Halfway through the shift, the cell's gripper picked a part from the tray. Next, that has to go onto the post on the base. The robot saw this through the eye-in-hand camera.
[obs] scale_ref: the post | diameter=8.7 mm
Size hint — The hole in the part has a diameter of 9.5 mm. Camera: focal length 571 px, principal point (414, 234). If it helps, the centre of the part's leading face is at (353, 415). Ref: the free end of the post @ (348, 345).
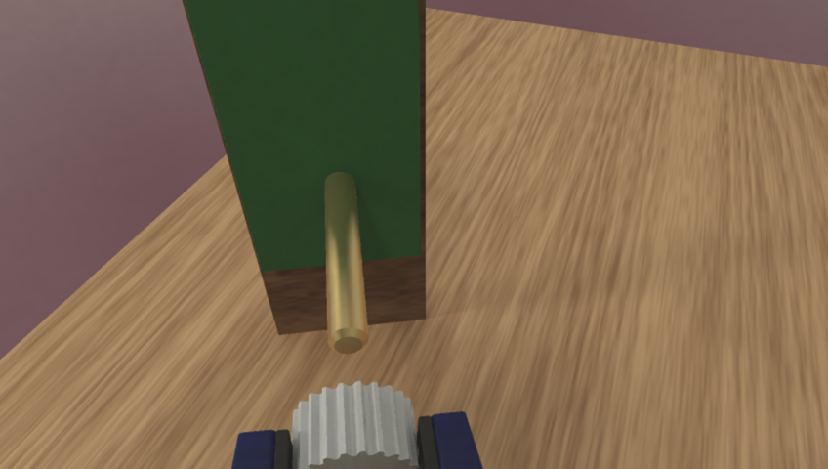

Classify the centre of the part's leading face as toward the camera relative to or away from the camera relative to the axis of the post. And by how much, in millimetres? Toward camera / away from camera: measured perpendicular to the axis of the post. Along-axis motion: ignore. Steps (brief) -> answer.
Leading end at (353, 415), post at (348, 345)
Gap along the axis ≈ 13.7 mm
Pushed straight on, it lands at (350, 357)
Its miss has a component of 12.3 px away from the camera
Scale that way ≈ 2.79 px/mm
Offset = 12.3 / 2.79 = 4.4 mm
Answer: Away, 4.4 mm
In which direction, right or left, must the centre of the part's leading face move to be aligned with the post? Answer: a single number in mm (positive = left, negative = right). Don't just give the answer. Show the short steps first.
Leading end at (353, 415), post at (348, 345)
Gap along the axis ≈ 13.7 mm
Pushed straight on, it lands at (350, 357)
Its miss has a component of 1.2 px right
Scale that way ≈ 4.72 px/mm
Offset = 1.2 / 4.72 = 0.3 mm
Answer: 0.3
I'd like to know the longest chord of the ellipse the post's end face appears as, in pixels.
29 px
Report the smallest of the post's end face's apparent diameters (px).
17 px
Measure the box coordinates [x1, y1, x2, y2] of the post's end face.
[334, 336, 362, 353]
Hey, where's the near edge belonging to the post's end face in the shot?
(348, 336)
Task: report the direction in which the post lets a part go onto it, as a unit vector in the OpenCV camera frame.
[-0.13, -0.68, 0.72]
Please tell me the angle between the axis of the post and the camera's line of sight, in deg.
54°
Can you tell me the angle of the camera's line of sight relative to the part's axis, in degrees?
60°
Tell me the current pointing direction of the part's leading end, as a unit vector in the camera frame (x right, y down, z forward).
[-0.13, -0.68, 0.72]
